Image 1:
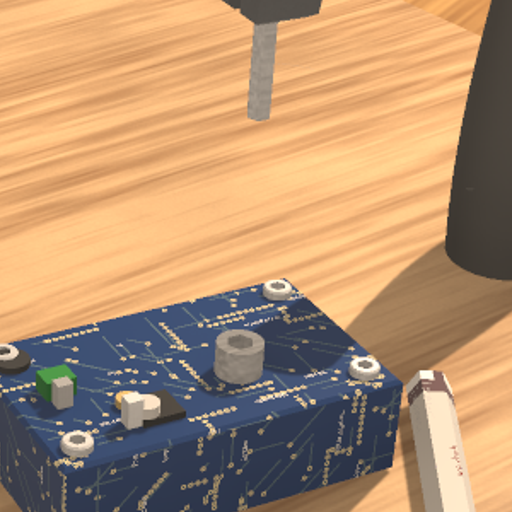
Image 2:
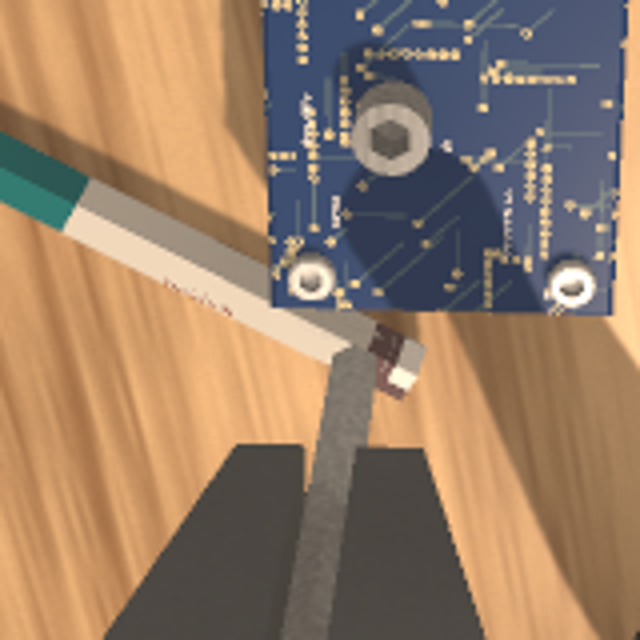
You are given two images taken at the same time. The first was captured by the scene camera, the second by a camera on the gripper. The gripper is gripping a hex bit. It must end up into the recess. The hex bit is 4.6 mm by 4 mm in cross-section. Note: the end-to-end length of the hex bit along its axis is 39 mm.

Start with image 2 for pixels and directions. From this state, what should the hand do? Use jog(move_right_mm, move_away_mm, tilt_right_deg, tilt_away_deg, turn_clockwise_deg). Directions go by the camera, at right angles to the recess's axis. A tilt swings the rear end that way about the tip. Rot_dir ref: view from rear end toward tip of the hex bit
jog(0.0, 0.1, 0, 0, 0)
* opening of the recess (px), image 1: [240, 342]
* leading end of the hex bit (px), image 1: [258, 116]
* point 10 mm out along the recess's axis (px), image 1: [244, 296]
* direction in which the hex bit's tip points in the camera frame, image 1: [-0.04, 0.83, 0.55]
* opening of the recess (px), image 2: [390, 140]
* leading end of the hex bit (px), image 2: [354, 364]
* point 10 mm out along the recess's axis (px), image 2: [384, 178]
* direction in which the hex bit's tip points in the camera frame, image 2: [0.01, -0.34, 0.94]
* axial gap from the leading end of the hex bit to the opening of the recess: 46.9 mm
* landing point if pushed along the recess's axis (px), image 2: [390, 139]
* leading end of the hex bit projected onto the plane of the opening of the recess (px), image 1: [240, 342]
